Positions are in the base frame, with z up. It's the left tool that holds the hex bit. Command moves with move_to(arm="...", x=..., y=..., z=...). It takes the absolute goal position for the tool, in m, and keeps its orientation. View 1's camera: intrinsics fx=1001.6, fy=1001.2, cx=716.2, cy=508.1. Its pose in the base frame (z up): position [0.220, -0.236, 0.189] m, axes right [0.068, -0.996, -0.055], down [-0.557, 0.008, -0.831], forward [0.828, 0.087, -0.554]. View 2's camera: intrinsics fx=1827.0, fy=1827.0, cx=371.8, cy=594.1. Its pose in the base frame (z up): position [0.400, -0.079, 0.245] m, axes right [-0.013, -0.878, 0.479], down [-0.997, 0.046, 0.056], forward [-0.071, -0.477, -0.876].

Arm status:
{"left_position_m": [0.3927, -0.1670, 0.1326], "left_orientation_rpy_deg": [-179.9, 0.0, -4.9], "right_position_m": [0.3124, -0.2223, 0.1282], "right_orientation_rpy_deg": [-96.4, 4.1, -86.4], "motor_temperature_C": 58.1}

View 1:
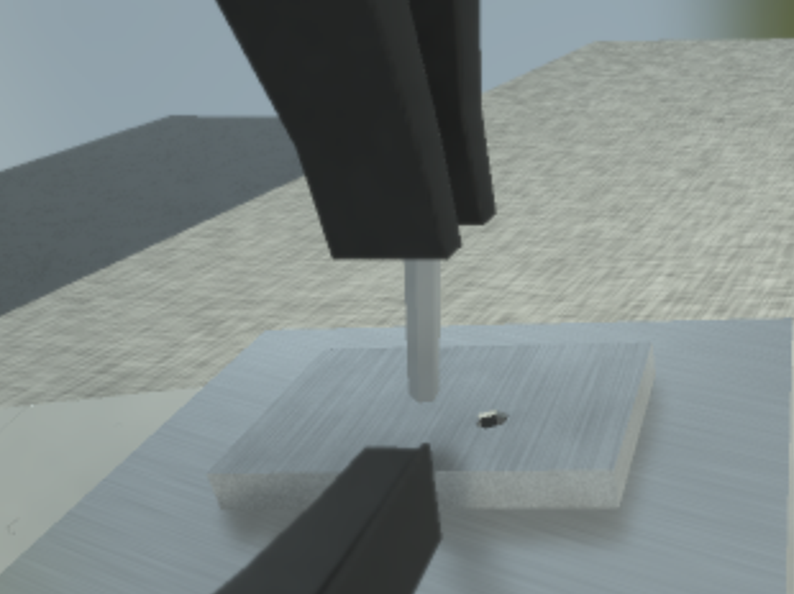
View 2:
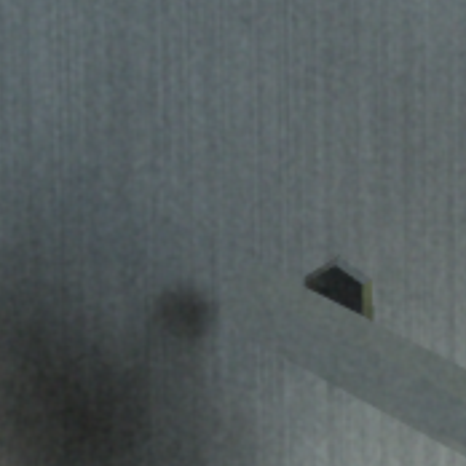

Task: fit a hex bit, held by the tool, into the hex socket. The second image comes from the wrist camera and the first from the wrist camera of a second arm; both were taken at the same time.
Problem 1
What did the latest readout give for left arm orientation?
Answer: [-179.9, 0.0, -4.9]

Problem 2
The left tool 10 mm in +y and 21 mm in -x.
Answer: move_to(arm="left", x=0.3717, y=-0.1570, z=0.1326)

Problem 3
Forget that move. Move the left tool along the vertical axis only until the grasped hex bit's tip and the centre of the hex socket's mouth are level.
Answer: move_to(arm="left", x=0.3927, y=-0.1670, z=0.1252)
